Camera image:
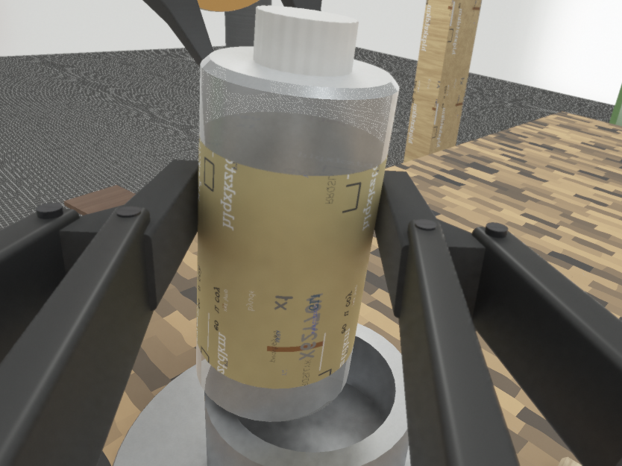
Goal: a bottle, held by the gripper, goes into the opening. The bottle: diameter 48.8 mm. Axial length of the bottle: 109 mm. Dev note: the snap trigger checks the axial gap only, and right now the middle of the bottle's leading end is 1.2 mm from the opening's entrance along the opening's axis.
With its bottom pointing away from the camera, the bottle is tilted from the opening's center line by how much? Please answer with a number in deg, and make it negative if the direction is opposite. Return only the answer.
0.4
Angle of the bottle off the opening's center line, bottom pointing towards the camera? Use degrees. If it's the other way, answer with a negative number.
-0.4
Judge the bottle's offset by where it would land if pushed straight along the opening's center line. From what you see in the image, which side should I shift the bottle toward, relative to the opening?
The right
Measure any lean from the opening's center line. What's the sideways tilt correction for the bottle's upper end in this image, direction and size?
Left, 2.8°
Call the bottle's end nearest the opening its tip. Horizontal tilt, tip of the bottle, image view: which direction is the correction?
Right
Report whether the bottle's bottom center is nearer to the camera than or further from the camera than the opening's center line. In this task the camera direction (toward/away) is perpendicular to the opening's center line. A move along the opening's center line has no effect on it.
further
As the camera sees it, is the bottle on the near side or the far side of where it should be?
the far side
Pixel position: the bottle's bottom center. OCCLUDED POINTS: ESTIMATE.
x=274, y=364
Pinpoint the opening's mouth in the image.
x=312, y=379
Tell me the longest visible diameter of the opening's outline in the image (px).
168
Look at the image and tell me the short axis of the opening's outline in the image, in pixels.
126
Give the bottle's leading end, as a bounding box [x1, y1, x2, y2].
[202, 320, 341, 420]
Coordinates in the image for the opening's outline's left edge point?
x=228, y=377
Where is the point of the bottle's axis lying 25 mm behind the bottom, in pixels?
x=280, y=302
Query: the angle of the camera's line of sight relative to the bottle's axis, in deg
46.6
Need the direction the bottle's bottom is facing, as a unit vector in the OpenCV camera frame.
[-0.14, 0.90, 0.41]
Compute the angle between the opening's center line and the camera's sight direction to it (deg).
45.6
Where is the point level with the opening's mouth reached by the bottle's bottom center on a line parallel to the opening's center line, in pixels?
x=273, y=367
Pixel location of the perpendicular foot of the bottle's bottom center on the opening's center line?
x=312, y=376
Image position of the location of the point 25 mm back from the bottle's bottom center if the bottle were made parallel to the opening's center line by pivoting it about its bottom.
x=276, y=301
